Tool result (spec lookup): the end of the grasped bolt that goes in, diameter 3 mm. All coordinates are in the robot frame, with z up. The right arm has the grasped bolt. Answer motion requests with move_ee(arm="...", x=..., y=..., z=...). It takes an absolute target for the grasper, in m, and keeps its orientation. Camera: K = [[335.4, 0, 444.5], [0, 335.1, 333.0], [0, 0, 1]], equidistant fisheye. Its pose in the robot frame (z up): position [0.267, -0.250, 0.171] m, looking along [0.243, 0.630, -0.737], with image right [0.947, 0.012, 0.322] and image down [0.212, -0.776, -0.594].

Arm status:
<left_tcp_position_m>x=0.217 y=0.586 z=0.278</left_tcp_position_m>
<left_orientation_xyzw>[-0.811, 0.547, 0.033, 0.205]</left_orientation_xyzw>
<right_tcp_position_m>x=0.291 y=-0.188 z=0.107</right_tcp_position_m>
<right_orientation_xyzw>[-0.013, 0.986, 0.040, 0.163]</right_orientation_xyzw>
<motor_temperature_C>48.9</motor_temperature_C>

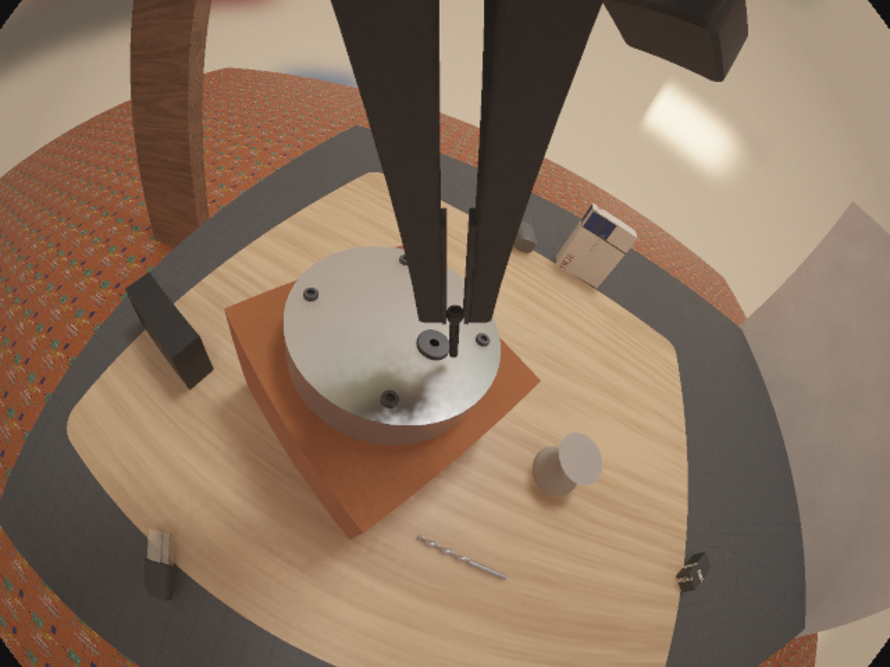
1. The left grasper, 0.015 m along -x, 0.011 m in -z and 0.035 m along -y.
move_ee(arm="left", x=0.202, y=0.551, z=0.267)

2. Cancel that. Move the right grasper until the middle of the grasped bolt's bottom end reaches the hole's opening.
move_ee(arm="right", x=0.286, y=-0.182, z=0.103)
